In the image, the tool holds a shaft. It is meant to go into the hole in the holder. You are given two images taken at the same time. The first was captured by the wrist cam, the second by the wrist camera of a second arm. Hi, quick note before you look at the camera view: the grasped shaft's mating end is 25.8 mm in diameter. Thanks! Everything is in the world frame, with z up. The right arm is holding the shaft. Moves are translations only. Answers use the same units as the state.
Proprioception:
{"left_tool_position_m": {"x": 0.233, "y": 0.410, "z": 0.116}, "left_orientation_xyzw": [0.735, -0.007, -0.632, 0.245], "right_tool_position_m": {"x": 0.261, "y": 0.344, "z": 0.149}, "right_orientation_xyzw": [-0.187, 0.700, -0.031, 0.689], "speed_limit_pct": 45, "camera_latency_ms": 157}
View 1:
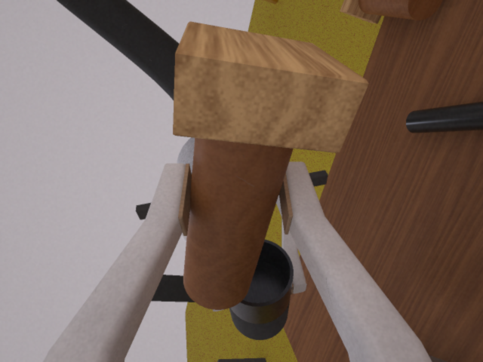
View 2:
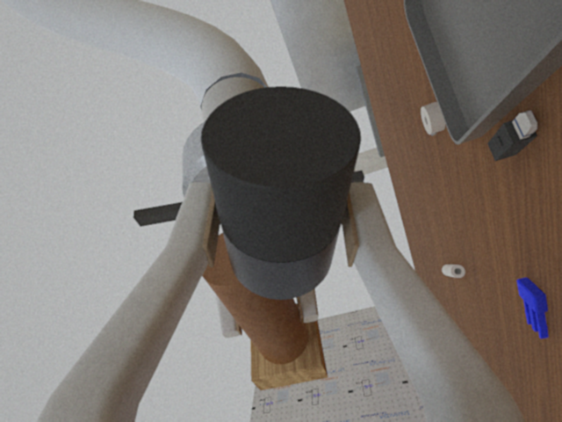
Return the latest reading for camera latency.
157 ms

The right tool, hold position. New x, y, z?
{"x": 0.261, "y": 0.344, "z": 0.149}
